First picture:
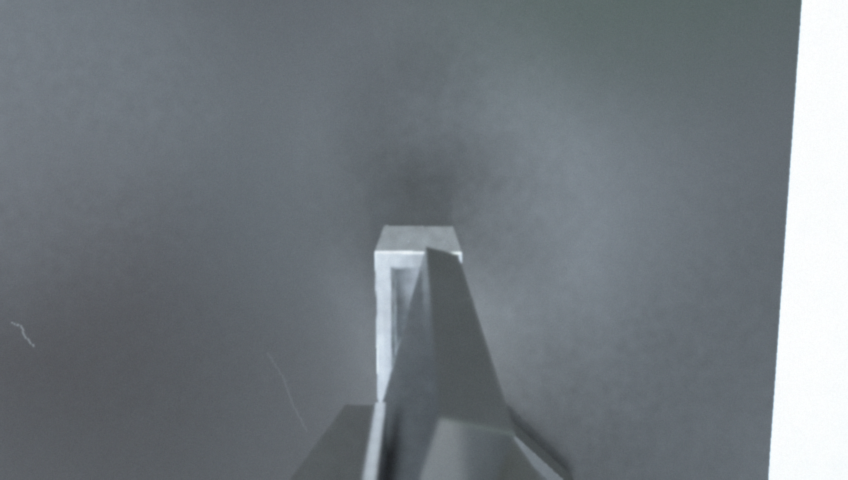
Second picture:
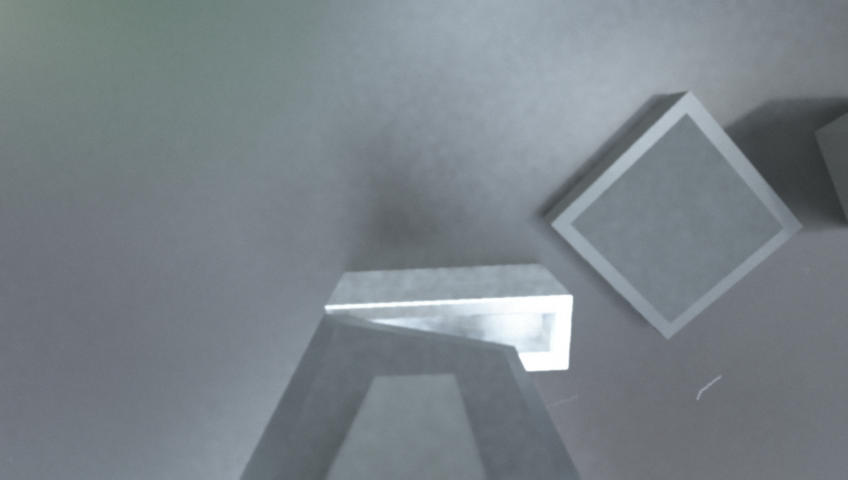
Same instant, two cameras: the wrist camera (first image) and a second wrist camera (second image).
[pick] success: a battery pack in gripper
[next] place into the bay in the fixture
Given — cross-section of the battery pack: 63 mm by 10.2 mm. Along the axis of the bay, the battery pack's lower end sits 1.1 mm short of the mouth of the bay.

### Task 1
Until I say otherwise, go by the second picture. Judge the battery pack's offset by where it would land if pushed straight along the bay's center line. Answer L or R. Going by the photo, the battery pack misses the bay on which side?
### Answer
L

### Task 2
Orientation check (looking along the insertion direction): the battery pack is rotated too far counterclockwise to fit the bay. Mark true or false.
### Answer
False

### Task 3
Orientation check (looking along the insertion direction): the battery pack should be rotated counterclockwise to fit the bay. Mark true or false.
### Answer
True

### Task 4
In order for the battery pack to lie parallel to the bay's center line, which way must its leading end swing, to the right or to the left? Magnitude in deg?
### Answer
1° right

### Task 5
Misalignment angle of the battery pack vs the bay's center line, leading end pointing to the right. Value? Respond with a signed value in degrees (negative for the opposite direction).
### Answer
-1

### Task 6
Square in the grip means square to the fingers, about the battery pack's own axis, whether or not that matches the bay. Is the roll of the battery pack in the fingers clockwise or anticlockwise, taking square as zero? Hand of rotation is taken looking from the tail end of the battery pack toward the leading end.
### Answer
clockwise

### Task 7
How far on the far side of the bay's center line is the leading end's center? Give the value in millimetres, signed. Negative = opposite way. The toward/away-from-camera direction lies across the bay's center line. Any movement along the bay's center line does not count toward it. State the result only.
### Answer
0
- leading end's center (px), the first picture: (415, 338)
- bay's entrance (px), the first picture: (416, 364)
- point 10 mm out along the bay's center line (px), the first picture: (416, 383)
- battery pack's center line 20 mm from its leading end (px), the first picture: (415, 378)
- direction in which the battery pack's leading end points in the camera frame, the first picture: [-0.02, -0.29, 0.96]
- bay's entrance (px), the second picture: (450, 339)
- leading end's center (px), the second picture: (418, 343)
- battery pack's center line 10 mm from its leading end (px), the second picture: (419, 360)
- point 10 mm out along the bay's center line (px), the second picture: (452, 356)
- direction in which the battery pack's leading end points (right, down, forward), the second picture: [-0.03, -0.25, 0.97]
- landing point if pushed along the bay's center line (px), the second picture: (418, 341)
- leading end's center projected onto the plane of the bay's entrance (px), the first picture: (415, 336)
